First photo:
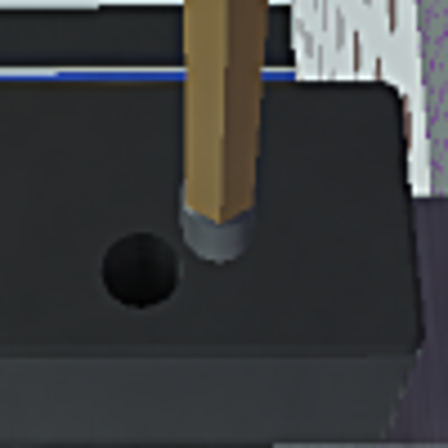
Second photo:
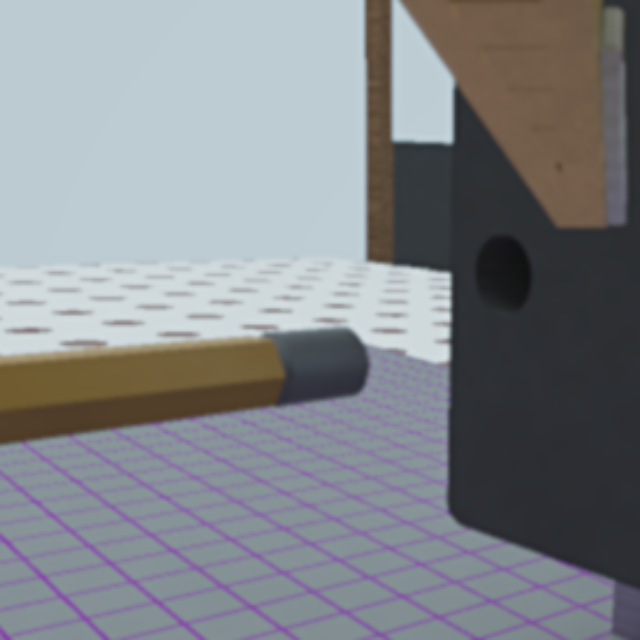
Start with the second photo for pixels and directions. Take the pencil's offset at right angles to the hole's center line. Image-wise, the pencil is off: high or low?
Low
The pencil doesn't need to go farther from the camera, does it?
No, it doesn't.
